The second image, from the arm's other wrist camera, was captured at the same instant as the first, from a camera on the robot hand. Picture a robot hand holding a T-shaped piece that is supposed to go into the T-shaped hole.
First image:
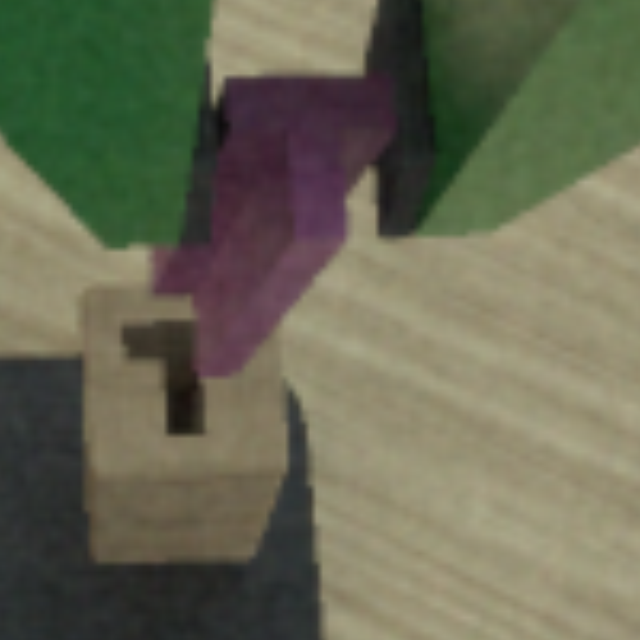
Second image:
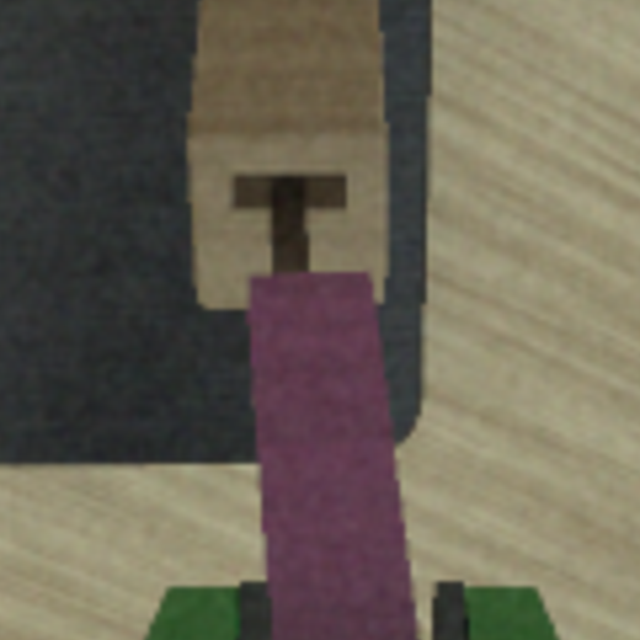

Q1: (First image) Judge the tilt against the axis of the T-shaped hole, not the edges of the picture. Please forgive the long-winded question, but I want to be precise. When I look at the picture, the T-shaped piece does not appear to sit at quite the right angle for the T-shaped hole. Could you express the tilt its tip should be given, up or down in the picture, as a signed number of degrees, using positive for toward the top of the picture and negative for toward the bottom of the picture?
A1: -5°
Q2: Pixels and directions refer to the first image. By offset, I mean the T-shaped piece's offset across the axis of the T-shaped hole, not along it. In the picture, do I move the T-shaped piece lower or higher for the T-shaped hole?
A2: Move it lower in the picture.
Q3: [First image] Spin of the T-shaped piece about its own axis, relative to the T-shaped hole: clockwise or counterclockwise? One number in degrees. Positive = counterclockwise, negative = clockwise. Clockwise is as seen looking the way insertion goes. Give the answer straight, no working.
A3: 0
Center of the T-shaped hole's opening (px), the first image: (183, 377)
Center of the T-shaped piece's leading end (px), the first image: (213, 314)
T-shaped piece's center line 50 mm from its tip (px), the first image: (306, 171)
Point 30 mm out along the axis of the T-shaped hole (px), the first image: (196, 282)
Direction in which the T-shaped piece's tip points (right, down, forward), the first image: [0.05, 0.27, 0.96]
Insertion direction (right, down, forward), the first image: [0.11, 0.36, 0.93]
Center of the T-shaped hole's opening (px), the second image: (288, 225)
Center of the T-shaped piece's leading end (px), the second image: (309, 323)
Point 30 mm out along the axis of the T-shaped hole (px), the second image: (285, 423)
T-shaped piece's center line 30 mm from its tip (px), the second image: (334, 583)
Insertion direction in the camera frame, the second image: [-0.01, -0.68, 0.73]
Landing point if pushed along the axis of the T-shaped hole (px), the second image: (309, 216)
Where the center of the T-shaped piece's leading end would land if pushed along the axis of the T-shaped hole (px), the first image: (204, 366)
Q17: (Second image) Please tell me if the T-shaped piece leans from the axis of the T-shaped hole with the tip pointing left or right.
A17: Left
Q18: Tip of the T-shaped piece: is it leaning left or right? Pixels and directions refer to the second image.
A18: Left.
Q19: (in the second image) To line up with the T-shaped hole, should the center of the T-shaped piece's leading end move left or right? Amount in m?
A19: Left, 0.0018 m
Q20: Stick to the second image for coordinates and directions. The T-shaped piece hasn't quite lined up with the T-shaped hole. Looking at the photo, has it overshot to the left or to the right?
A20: It has overshot to the right.
